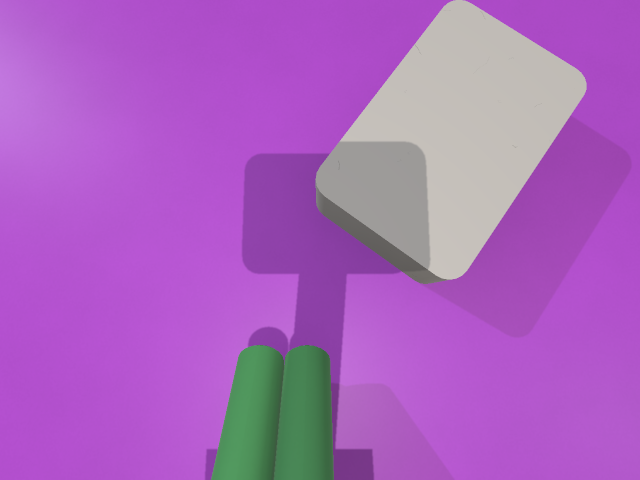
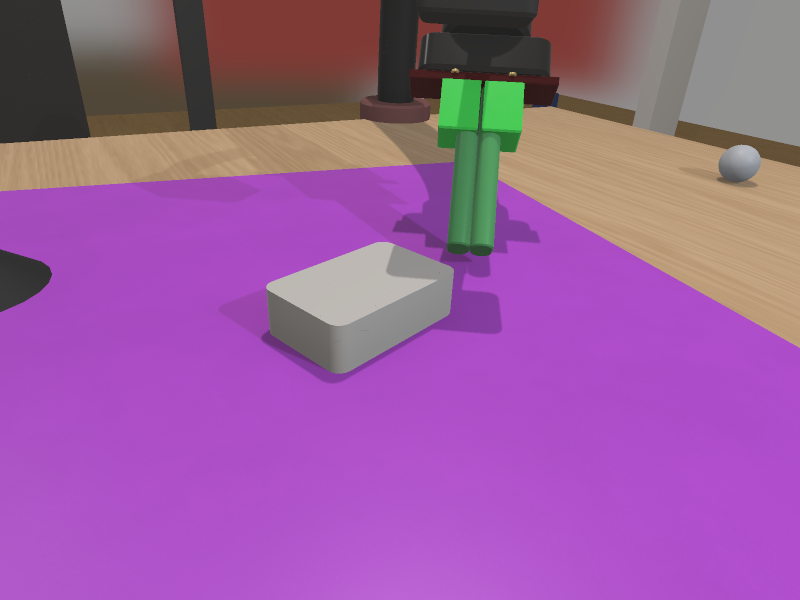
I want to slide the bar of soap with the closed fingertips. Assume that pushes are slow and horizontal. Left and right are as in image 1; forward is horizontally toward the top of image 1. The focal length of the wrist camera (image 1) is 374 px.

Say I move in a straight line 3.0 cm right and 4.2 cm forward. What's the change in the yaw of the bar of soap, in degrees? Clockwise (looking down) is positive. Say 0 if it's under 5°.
0

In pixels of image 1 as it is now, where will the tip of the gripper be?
(384, 224)

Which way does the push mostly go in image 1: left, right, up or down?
up

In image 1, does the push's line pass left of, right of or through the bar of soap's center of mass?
Through it
